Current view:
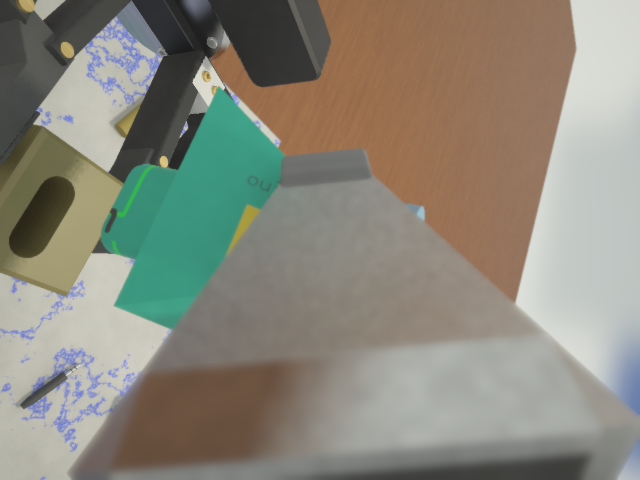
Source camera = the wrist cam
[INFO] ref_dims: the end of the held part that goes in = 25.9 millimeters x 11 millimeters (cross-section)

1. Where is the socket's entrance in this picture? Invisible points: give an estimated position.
(43, 216)
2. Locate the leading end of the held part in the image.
(128, 207)
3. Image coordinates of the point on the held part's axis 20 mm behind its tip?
(191, 222)
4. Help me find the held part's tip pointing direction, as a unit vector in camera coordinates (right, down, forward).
[-0.93, -0.21, 0.31]
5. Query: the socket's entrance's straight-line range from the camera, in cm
15.7 cm
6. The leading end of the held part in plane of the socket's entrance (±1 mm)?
no
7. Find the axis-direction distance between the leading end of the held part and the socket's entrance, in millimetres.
31.0 mm
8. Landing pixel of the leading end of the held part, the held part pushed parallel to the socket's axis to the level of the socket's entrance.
(59, 187)
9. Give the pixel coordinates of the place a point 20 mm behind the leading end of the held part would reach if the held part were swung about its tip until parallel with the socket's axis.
(182, 222)
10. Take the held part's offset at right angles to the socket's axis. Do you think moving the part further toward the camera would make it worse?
No
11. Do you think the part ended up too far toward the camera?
No
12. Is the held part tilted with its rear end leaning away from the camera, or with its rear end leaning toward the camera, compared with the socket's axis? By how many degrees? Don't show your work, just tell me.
away, 9°
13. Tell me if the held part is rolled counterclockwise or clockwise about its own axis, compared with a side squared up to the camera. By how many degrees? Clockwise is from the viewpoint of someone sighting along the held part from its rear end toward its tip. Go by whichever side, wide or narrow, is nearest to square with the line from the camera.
clockwise, 17°
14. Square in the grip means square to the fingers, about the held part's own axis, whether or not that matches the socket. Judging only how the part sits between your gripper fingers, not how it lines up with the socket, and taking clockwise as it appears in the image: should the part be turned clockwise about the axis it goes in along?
Yes
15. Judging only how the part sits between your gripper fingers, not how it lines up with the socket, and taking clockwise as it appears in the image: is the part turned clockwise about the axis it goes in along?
No
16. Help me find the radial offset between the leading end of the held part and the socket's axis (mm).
9.6 mm
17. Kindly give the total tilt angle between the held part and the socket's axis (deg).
9°
